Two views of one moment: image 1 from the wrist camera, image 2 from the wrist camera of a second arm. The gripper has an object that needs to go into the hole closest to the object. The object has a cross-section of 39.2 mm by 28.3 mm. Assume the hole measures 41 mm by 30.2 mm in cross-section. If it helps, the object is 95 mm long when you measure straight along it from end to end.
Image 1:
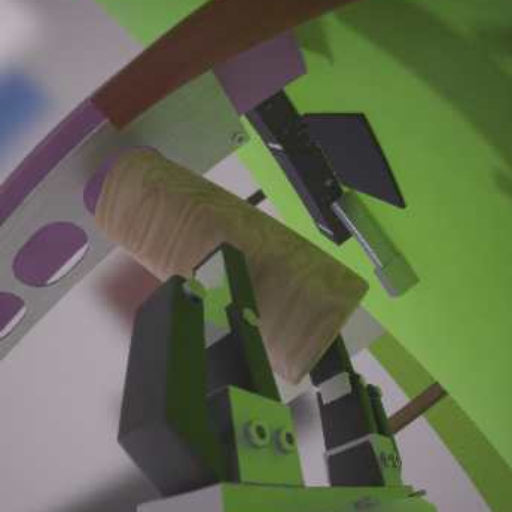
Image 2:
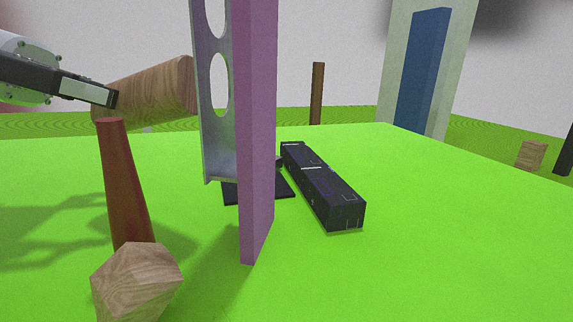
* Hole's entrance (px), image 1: (126, 184)
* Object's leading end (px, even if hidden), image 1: (126, 192)
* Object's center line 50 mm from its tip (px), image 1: (221, 255)
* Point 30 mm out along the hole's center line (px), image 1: (149, 221)
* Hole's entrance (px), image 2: (218, 85)
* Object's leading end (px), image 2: (193, 84)
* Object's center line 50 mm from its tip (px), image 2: (144, 99)
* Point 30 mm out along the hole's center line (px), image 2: (177, 83)
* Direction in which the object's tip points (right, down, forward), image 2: [0.89, -0.10, -0.45]
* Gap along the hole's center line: 14.2 mm
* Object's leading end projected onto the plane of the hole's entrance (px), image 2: (214, 86)
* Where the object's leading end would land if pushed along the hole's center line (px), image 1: (116, 176)
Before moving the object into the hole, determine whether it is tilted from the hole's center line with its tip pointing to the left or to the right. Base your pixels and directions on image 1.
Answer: Left
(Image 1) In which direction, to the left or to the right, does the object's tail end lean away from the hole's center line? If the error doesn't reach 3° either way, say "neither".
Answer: Right
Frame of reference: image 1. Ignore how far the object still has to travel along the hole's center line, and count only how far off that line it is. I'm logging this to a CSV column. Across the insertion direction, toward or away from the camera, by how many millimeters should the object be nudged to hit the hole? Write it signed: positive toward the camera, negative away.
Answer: -6.0
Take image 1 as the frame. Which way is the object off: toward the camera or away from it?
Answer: Toward the camera, 6.0 mm.
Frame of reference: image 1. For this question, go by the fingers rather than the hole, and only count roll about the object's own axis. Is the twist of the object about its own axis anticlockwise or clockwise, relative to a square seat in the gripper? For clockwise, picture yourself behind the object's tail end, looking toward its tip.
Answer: Anticlockwise
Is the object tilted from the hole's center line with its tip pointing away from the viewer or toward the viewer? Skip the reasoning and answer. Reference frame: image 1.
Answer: Toward
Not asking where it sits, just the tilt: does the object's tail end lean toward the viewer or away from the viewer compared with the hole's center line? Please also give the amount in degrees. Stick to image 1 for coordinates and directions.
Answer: Away, 10°
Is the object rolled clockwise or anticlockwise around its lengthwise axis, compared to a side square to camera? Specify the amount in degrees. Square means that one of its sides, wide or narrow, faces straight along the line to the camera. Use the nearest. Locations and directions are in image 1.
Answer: Anticlockwise, 19°
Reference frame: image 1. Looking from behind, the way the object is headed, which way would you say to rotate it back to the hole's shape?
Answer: Clockwise.
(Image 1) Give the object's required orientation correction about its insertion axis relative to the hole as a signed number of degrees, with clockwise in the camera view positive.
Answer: 26°
